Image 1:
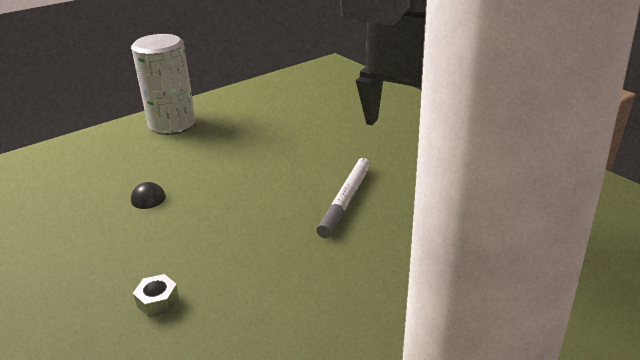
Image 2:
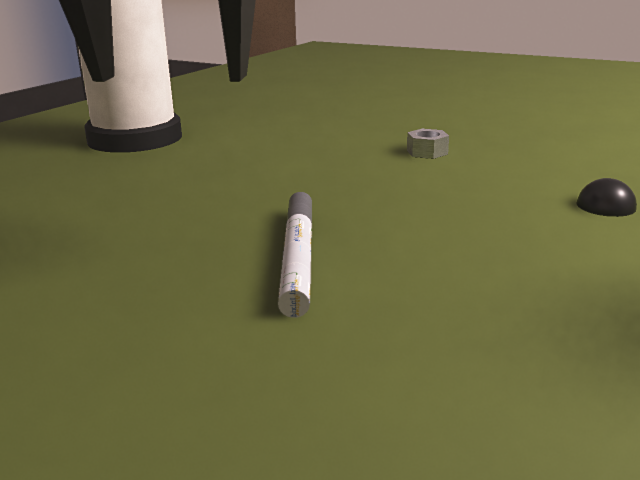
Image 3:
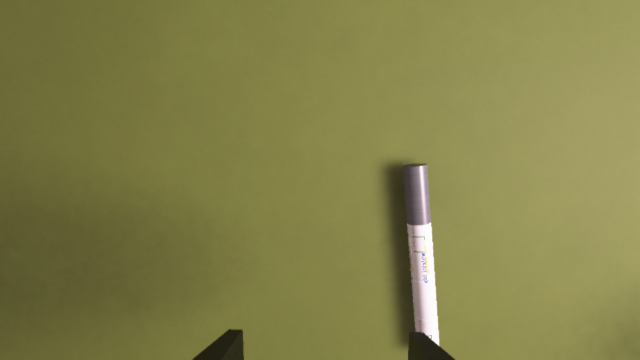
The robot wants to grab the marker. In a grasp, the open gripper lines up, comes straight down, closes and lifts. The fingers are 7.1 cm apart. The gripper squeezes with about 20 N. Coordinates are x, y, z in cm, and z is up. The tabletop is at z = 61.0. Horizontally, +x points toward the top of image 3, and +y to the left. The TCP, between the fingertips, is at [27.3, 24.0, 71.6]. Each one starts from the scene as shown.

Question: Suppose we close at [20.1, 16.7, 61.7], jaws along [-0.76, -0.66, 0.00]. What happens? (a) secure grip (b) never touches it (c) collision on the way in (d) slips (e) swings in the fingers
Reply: d

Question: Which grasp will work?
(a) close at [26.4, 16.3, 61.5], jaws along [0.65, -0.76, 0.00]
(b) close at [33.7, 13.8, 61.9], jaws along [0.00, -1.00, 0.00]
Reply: (a)

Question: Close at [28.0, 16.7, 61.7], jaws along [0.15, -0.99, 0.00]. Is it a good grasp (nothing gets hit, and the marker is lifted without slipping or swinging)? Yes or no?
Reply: Yes

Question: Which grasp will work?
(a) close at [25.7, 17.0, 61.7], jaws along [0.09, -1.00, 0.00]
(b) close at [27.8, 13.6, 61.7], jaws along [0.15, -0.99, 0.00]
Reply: (a)

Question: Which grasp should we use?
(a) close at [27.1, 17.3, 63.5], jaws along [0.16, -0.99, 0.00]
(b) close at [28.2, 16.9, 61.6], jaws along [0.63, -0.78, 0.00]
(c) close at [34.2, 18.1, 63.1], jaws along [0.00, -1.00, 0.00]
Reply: (b)

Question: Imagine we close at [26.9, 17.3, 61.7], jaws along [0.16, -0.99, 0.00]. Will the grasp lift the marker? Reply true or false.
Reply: true

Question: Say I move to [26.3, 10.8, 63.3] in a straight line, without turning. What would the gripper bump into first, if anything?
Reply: Nothing

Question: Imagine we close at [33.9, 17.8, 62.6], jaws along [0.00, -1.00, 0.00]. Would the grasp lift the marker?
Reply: No

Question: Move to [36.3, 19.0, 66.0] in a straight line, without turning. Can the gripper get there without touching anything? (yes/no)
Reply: yes
